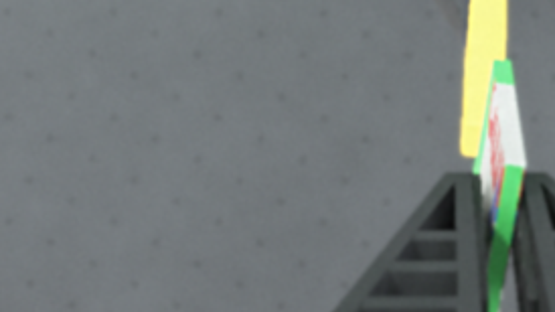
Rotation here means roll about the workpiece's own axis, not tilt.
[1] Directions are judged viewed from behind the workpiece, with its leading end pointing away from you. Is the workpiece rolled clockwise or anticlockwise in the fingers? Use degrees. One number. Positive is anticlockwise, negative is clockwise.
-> -8.5
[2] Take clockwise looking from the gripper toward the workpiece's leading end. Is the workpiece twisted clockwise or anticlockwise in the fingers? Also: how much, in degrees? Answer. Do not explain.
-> Clockwise, 8.5°
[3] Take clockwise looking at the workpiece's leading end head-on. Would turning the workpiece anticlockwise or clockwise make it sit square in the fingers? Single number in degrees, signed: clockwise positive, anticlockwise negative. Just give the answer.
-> +8.5
